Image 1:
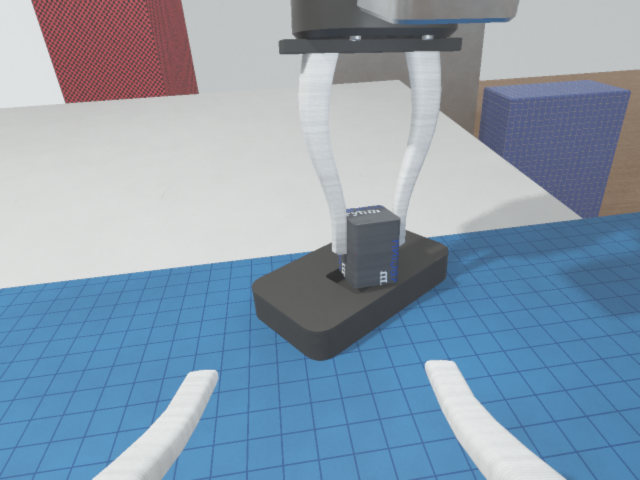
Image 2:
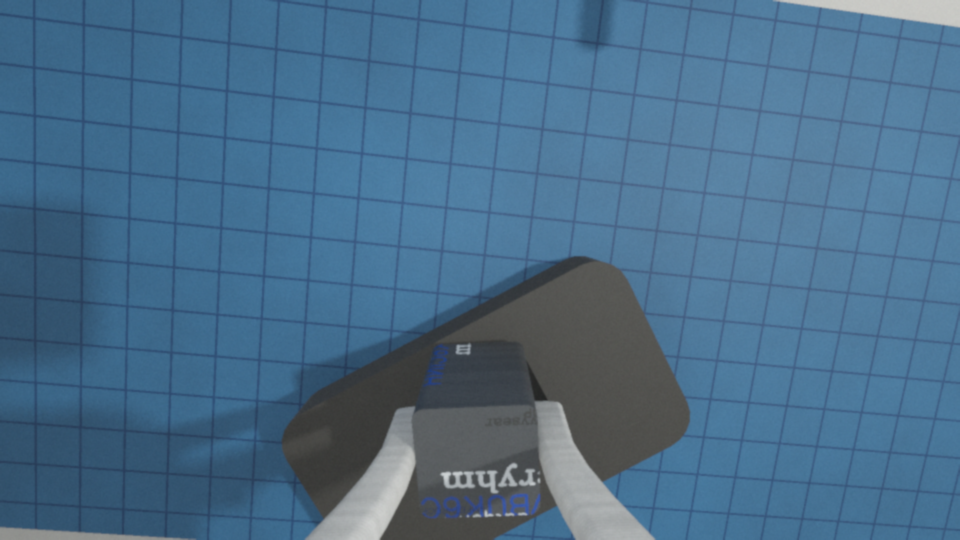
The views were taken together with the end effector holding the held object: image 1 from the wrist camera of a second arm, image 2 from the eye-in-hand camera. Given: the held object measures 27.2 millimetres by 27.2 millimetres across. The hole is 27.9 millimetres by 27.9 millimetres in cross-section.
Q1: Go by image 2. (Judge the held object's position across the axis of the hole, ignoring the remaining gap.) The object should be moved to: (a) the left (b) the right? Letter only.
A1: b
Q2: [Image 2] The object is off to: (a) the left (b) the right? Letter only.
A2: a
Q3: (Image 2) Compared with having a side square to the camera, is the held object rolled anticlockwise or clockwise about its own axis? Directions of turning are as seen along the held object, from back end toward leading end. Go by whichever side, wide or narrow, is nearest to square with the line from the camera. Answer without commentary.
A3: Anticlockwise
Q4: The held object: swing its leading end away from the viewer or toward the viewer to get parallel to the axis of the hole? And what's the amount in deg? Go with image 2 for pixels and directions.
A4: Away, 4.9 deg
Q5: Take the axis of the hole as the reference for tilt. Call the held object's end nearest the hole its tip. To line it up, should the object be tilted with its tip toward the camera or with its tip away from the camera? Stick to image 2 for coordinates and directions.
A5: Tilt it 4.9° with its tip away from the camera.
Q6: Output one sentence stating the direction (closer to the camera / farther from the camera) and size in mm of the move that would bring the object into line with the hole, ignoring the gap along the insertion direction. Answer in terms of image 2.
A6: Move it 6 mm farther from the camera.
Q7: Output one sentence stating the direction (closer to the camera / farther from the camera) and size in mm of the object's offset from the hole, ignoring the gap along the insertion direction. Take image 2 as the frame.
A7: The object is 6 mm closer to the camera.
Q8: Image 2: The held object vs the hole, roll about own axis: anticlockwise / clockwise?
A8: Clockwise
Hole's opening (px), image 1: (357, 275)
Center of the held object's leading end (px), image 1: (367, 274)
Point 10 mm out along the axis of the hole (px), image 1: (356, 261)
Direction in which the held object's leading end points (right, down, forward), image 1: [0.02, 0.93, 0.37]
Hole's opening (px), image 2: (495, 397)
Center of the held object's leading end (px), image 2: (479, 385)
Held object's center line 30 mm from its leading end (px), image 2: (477, 444)
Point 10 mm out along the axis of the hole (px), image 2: (498, 411)
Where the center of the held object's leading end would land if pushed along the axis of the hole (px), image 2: (479, 382)
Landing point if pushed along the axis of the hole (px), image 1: (367, 278)
